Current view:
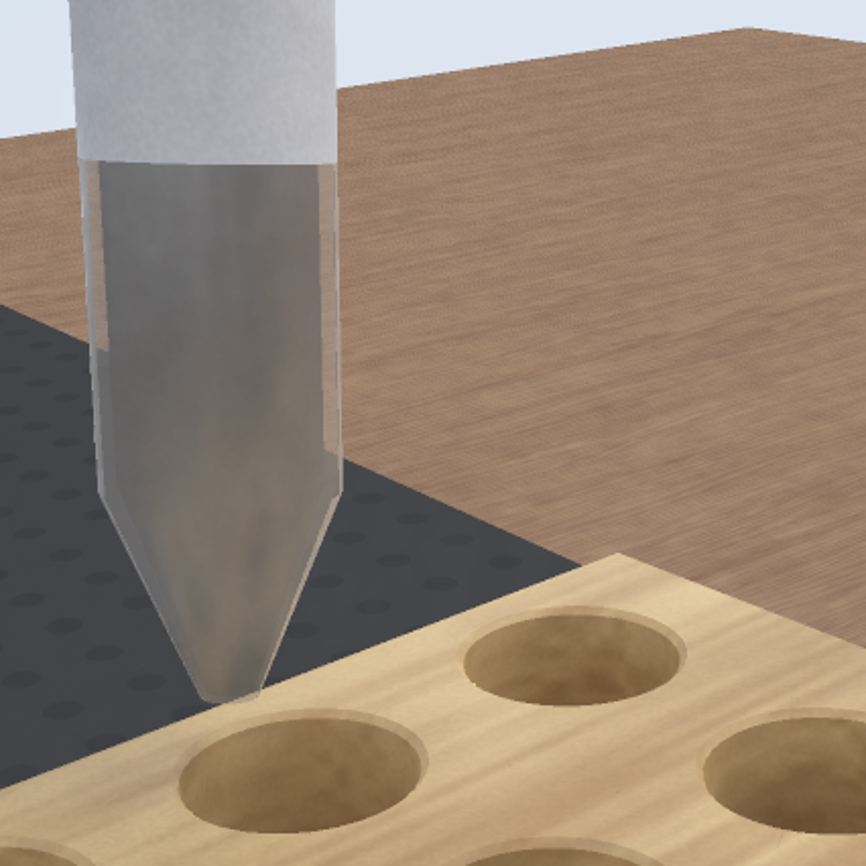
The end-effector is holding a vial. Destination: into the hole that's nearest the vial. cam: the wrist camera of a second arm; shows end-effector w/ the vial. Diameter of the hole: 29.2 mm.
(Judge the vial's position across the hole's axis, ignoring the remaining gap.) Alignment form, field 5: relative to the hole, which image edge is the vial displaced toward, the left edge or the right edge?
Left edge

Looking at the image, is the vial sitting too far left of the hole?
Yes

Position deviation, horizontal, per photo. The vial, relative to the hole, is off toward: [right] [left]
Left

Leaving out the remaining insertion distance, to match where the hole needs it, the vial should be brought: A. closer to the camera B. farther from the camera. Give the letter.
A

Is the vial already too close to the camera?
No

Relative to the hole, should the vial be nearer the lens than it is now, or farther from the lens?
Nearer

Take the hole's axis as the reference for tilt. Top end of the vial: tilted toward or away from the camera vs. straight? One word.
away

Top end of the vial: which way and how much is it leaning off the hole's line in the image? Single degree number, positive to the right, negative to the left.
4°
